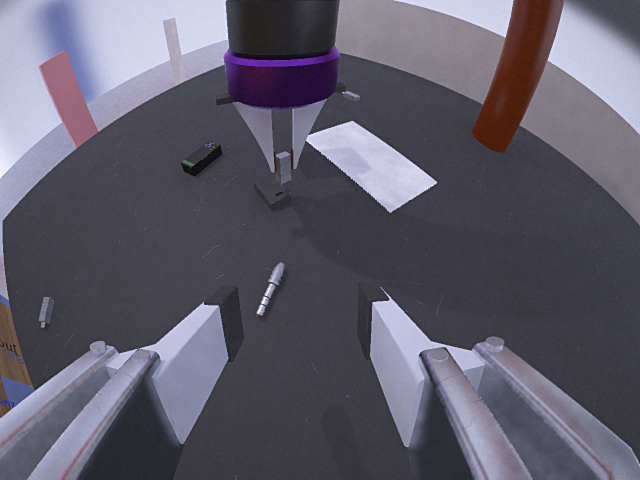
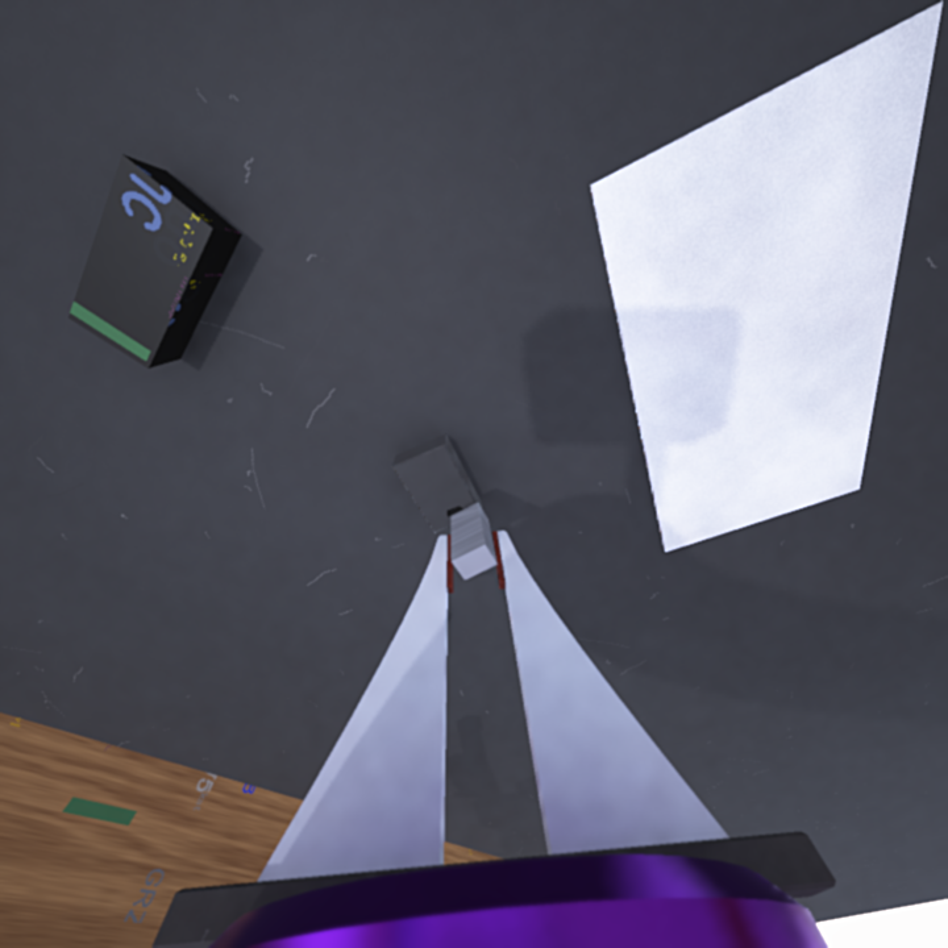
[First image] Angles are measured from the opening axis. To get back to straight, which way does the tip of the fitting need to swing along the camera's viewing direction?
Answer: Away from the camera
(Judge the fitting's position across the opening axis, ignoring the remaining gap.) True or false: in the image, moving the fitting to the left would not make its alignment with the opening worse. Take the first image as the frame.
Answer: True
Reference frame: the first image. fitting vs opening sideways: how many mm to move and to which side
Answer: 5.8 mm, left
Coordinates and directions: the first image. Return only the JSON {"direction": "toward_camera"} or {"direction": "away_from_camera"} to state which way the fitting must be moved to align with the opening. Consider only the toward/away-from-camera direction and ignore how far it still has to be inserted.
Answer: {"direction": "toward_camera"}
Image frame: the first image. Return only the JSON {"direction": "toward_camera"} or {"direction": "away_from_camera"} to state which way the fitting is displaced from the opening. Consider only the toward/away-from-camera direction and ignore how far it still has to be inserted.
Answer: {"direction": "away_from_camera"}
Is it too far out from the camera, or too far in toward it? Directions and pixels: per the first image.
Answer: Too far out from the camera, 5.6 mm.
